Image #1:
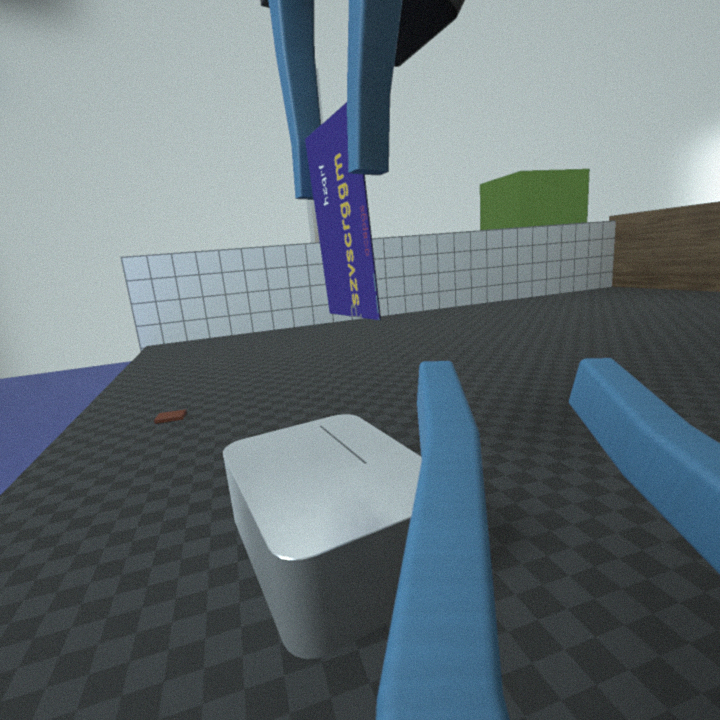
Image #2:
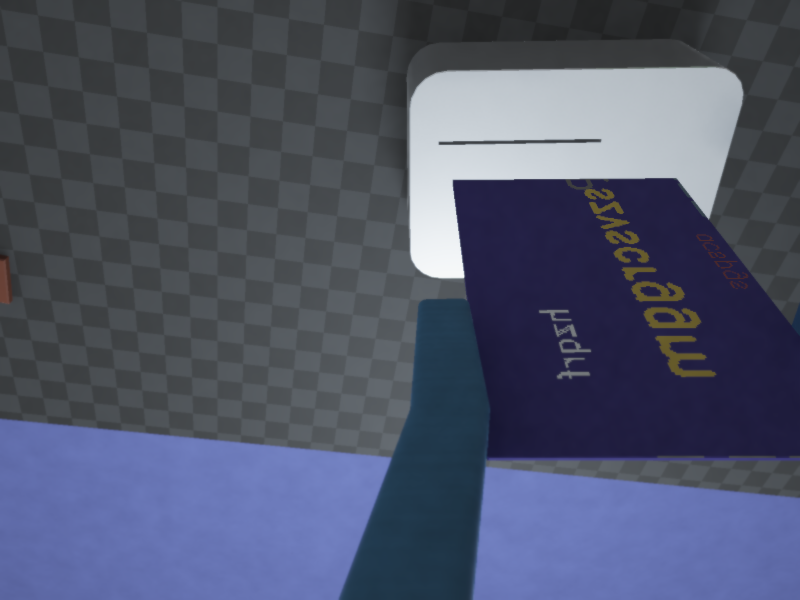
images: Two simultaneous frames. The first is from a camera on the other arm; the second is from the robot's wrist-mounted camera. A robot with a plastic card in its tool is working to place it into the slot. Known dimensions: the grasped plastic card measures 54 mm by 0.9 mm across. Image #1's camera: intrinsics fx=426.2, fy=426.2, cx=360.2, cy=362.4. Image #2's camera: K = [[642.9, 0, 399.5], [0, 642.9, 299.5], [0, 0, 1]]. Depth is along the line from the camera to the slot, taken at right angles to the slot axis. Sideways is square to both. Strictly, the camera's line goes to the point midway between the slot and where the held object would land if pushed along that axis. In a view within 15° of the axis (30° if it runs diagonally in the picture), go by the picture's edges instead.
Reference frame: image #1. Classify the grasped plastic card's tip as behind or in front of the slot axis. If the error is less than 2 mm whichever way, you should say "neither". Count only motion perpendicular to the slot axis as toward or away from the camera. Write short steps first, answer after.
Image #1: tip at [352, 316], slot at [340, 442]
Image #2: tip at [563, 180], slot at [519, 142]
Let g be the gap along the axis, d the offset away from image #1's camera, and s the offset to the right in image #1
s ≈ 11.6 mm
In image #1 it looks 58.5 mm out along the axis: 0.91 g + 0.41 d - 0.01 s = 58.5
In image #2 it looks 13.0 mm out along the axis: 0.39 g - 0.73 d - 0.56 s = 13.0
Solving: g = 61.6 mm, d = 6.2 mm
Final answer: behind

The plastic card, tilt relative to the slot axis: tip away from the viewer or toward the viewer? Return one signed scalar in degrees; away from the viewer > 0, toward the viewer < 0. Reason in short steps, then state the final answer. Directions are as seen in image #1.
If it were straight, the plastic card would be seen about 82° from end-on
It's seen about 83° from end-on
Its tail end leans 83 - 82 = 1° away from the viewer, so its tip points toward the viewer
Final answer: -1

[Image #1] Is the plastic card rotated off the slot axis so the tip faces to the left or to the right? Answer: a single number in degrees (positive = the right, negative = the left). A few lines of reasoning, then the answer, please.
Tip at [352, 316]
50 mm back along its center line: [338, 207]
If it were straight, that would be at [342, 206]
The difference has a component of 4.4 px to the left
At about 2.21 px/mm, that's 4.4 / 2.21 = 2.0 mm
Its tail end leans asin(2.0 / 50) = 2° that way, so its tip points to the right
Final answer: 2

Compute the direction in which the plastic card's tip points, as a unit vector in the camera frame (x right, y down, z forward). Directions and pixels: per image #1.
[0.12, 0.96, 0.23]

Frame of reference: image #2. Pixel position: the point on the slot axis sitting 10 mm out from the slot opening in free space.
[525, 153]

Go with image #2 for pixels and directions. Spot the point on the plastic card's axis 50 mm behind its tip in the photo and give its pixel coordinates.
[618, 301]

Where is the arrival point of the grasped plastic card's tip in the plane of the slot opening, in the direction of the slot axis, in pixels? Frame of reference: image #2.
[520, 102]

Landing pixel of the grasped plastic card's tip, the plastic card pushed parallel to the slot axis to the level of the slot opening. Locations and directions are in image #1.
[362, 435]
